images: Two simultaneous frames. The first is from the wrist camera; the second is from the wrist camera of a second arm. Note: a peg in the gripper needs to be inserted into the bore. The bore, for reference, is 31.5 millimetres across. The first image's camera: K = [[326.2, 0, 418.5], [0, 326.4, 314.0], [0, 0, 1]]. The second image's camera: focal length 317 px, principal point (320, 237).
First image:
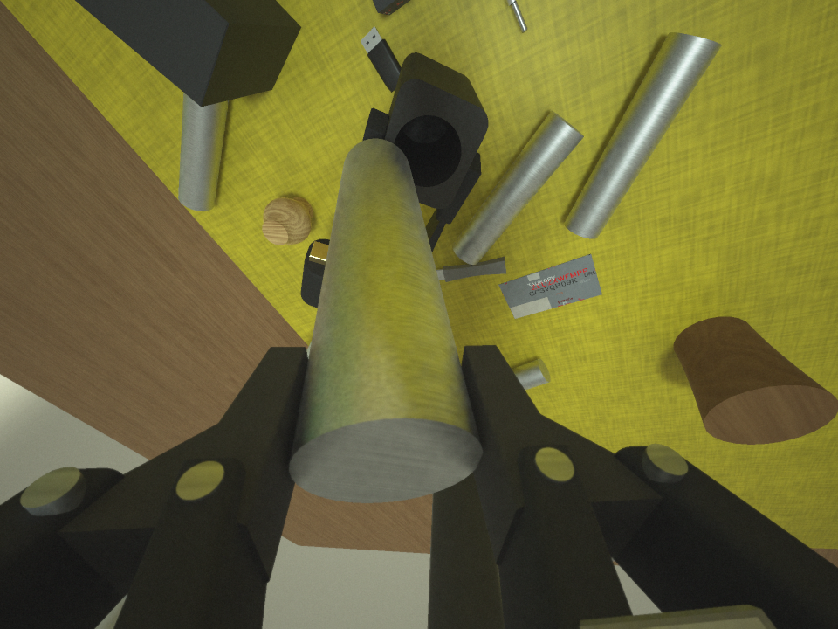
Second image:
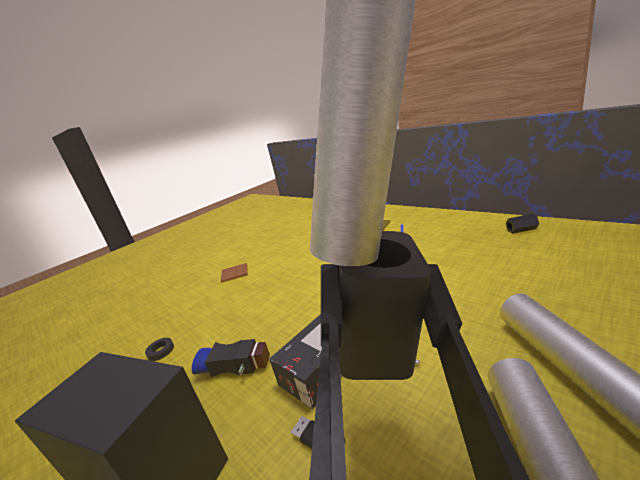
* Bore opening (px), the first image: (427, 153)
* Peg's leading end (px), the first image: (377, 175)
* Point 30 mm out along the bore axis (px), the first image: (429, 182)
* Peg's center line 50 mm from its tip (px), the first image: (379, 227)
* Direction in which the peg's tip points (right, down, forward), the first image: [-0.11, -0.67, 0.73]
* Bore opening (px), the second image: (379, 251)
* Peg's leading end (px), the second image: (343, 251)
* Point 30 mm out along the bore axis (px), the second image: (384, 194)
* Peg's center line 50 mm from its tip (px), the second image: (356, 136)
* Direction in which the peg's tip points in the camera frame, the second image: [-0.07, 0.94, 0.34]
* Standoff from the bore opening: 7.9 mm
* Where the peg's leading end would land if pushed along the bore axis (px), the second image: (343, 266)
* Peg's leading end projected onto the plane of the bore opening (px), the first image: (378, 168)
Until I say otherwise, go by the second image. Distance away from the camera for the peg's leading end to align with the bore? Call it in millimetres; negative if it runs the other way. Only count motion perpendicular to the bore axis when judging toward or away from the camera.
+17.2
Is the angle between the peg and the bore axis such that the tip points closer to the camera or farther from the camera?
Closer
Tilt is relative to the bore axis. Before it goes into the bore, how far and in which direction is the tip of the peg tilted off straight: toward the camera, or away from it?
6.1° toward the camera
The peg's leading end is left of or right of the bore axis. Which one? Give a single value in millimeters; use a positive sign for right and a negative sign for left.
-16.7
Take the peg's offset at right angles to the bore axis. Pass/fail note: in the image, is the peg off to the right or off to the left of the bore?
Off to the left
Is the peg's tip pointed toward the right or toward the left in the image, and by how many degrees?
Toward the left, 3.3°
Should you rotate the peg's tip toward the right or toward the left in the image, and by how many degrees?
Toward the right, 3.3°
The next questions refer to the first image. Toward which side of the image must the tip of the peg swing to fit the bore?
Right
